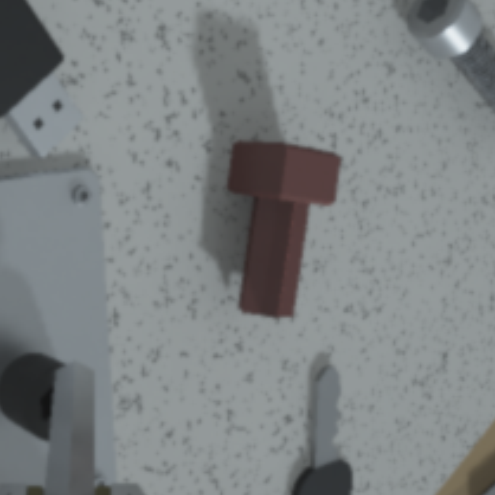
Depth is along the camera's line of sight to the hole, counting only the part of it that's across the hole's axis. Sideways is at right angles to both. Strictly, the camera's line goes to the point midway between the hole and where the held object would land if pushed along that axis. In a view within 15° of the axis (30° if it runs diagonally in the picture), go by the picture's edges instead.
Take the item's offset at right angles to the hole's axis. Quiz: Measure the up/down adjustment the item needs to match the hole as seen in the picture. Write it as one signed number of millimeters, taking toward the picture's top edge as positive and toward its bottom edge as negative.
-5.6 mm

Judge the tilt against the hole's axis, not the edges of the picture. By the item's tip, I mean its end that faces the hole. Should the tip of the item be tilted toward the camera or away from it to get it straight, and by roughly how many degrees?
Toward the camera, 26°

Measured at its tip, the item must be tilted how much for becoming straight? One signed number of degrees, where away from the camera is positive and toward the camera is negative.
-26°

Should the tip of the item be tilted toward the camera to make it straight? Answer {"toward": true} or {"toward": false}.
{"toward": true}

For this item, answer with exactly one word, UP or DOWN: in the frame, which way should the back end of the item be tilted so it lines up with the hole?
UP

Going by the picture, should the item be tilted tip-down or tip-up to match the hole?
tip-down
